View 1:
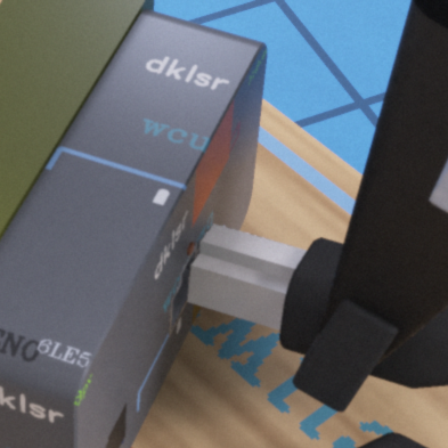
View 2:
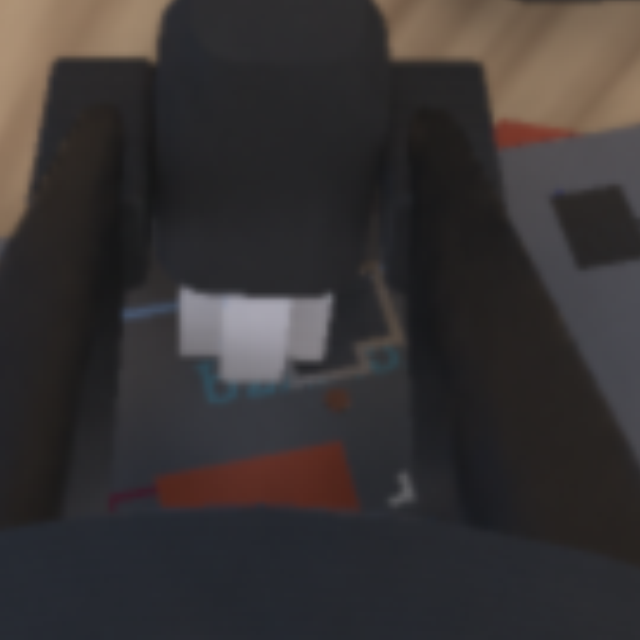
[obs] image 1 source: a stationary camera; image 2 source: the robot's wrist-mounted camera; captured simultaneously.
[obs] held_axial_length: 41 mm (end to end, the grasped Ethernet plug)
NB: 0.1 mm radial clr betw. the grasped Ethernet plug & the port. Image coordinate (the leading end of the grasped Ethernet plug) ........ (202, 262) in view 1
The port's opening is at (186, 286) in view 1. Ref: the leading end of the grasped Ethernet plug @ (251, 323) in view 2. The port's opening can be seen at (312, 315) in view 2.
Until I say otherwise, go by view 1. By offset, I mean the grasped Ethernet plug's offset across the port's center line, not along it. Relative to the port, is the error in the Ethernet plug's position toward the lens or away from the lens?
Away from the lens
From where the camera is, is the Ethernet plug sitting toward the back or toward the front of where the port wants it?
back
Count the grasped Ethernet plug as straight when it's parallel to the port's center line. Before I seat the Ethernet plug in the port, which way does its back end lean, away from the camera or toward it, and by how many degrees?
Toward the camera, by 4 degrees.
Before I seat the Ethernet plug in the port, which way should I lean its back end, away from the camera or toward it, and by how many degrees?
Away from the camera, by 4 degrees.
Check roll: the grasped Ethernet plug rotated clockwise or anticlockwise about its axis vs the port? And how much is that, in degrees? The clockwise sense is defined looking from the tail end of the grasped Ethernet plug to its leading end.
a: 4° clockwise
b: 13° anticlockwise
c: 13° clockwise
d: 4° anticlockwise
c
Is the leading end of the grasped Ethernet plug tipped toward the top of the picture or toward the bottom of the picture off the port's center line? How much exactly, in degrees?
1° down
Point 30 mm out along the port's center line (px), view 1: (384, 350)
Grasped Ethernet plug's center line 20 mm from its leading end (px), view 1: (331, 301)
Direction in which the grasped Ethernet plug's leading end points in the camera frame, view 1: [-0.91, -0.28, 0.30]
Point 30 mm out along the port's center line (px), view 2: (322, 77)
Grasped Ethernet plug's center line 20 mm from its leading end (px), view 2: (263, 185)
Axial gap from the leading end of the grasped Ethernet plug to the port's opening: 1 mm
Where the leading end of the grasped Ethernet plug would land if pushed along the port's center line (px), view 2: (251, 327)
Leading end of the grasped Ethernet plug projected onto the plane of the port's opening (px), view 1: (199, 261)
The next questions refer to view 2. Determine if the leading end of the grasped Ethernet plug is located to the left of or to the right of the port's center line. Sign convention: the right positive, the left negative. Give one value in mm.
-5
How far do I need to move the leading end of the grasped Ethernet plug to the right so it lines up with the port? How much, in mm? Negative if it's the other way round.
5
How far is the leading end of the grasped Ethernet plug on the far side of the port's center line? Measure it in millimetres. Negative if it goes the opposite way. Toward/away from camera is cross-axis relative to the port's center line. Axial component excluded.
-1
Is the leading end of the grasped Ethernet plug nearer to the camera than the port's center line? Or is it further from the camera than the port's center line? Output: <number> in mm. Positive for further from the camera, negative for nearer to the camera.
-1
